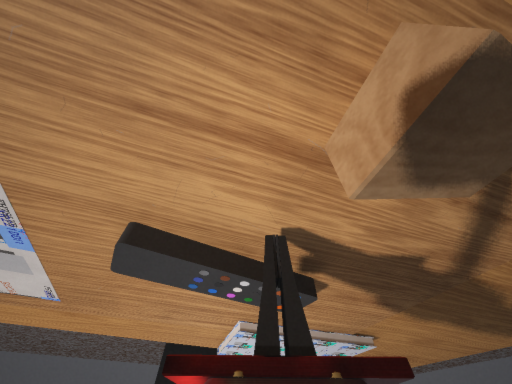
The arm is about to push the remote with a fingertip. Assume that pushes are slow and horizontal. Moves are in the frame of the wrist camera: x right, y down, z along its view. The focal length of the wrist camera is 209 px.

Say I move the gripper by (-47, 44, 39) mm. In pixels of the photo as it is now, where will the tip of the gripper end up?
(211, 283)

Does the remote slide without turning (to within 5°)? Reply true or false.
false

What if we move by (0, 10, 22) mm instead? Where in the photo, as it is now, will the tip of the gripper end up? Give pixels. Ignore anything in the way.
(272, 246)
